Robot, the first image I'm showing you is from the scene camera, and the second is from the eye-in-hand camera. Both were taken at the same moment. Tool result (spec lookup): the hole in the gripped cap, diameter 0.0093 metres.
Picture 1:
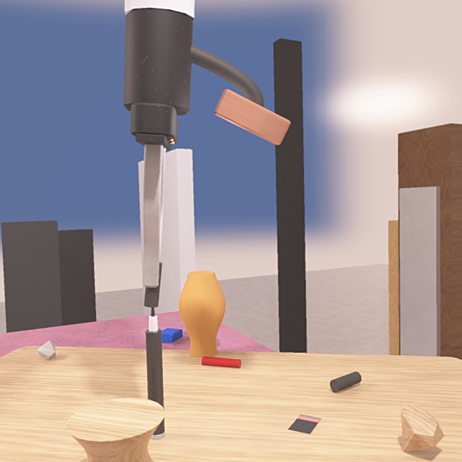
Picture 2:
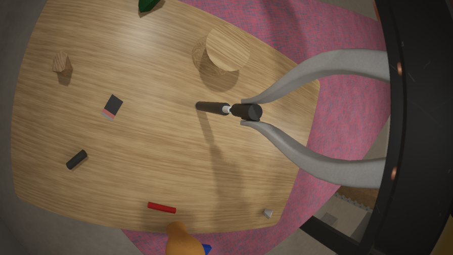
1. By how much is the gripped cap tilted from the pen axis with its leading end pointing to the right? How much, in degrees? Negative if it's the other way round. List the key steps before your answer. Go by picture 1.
Leading end at (151, 305)
10 mm back along its center line: (152, 295)
If it were straight, that would be at (150, 295)
The difference has a component of 1.4 px to the right
At about 1.11 px/mm, that's 1.4 / 1.11 = 1.3 mm
Its rear end leans asin(1.3 / 10) = 7° that way, so its leading end points to the left
Answer: -7
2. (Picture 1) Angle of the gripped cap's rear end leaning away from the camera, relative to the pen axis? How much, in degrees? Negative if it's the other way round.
-2
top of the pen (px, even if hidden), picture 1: (152, 306)
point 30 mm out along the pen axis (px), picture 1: (151, 274)
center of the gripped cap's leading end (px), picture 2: (236, 109)
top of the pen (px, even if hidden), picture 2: (234, 110)
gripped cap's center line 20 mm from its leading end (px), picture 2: (245, 110)
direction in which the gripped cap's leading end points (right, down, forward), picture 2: [-0.33, -0.13, 0.93]
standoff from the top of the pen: 1.2 mm
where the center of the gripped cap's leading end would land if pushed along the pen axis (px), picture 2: (236, 109)
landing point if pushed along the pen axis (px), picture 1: (151, 307)
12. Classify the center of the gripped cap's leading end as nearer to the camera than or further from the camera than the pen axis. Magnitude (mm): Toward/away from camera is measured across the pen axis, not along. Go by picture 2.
1.3 mm further
